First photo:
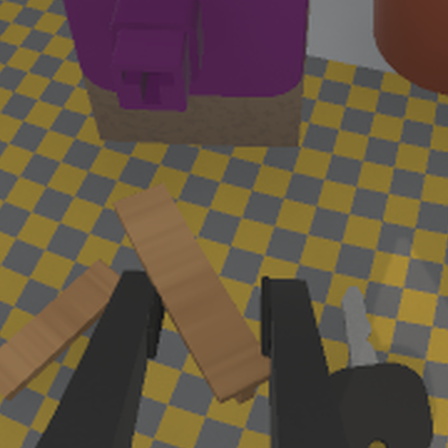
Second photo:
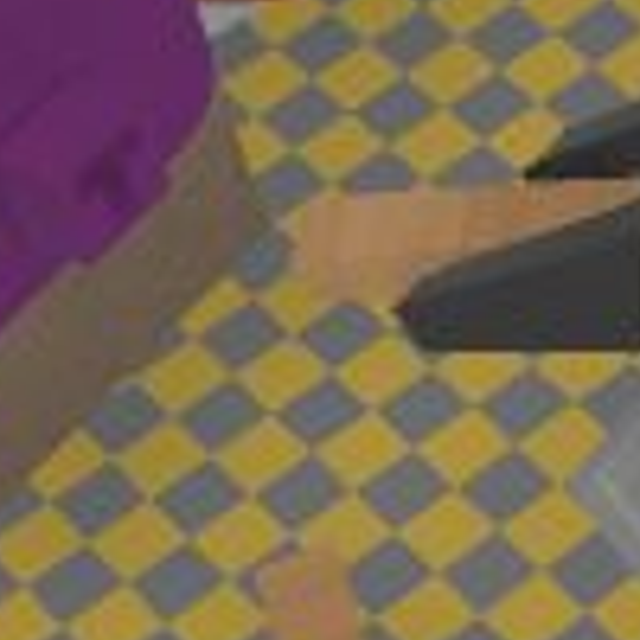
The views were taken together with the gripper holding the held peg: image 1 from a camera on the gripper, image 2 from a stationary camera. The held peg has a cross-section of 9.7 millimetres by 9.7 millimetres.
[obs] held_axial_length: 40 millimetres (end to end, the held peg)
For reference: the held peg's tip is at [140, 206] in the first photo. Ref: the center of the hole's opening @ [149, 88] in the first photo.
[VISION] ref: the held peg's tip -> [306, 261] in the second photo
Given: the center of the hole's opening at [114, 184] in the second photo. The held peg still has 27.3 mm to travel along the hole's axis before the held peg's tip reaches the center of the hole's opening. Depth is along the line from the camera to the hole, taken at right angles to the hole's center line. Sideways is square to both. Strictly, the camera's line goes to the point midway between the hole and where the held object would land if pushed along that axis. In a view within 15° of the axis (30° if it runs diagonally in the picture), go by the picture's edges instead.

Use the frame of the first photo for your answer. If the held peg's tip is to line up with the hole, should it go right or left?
Left
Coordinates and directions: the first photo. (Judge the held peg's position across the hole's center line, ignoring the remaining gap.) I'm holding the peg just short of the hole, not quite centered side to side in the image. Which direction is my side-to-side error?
Rightward.
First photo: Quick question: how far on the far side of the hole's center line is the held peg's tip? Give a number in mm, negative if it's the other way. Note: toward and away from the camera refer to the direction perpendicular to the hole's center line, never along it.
1
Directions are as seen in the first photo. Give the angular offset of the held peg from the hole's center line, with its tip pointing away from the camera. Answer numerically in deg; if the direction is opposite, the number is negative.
7.2
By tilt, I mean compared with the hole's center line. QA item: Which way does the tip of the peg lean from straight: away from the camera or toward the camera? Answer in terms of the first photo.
The tip leans 7.2° away from the camera.
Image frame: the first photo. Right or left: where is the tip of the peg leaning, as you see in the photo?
left
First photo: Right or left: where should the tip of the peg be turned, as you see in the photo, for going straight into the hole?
right
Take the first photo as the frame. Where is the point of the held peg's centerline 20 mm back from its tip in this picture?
[189, 295]
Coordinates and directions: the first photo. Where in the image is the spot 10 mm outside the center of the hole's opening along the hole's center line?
[143, 127]
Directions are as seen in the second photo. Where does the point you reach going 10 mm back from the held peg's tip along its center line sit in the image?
[394, 255]
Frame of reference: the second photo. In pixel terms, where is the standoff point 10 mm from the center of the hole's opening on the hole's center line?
[179, 213]
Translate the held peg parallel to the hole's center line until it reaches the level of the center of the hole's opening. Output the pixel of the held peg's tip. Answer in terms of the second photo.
[126, 181]
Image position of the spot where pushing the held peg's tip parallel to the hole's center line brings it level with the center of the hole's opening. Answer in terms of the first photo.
[157, 92]
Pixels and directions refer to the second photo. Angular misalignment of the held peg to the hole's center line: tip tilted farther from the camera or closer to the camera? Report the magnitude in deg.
17.2° closer
